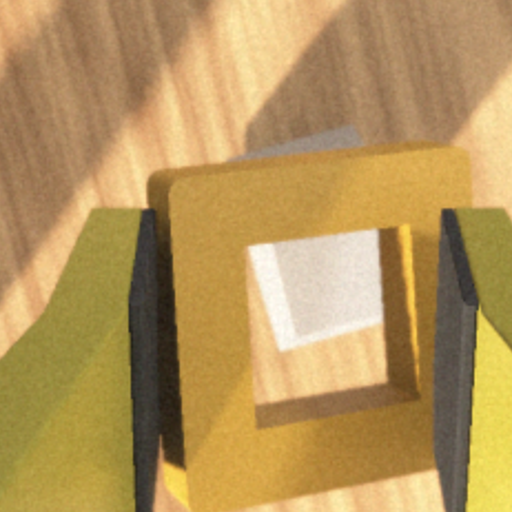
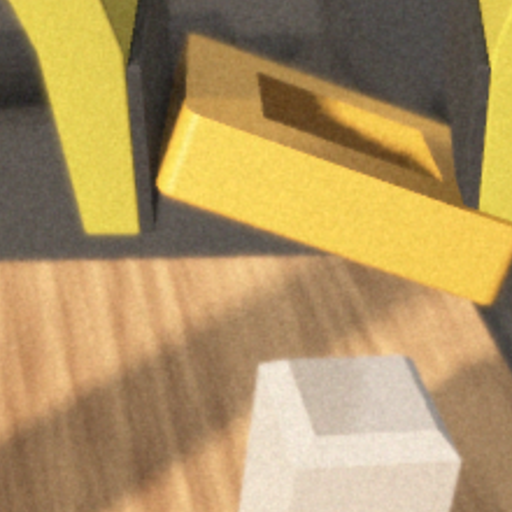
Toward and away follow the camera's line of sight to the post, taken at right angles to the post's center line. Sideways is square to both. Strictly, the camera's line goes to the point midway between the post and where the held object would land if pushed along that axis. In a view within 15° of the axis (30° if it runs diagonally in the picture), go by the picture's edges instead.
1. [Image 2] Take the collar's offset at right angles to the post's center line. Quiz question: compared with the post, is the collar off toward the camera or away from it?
Away from it
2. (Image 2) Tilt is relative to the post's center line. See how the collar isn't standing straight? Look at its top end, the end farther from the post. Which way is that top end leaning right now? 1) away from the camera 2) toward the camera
1
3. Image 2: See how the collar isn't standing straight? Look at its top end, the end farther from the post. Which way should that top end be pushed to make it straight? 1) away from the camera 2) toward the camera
2
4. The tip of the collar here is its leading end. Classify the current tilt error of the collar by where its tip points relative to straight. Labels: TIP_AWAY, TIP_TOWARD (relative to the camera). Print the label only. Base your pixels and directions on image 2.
TIP_TOWARD
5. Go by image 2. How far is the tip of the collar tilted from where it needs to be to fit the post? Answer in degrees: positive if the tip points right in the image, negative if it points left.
-12°
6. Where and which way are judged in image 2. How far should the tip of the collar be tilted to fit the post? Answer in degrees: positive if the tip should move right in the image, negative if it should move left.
+12°
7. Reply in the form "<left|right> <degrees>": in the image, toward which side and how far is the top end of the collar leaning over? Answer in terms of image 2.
right 12
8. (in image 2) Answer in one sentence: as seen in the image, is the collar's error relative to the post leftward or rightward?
Its error is leftward.
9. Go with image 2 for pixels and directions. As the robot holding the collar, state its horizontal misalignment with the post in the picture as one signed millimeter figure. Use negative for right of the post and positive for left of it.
+6.8 mm
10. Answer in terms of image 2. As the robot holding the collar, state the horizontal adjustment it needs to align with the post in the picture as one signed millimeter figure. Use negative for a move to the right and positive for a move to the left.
-6.8 mm
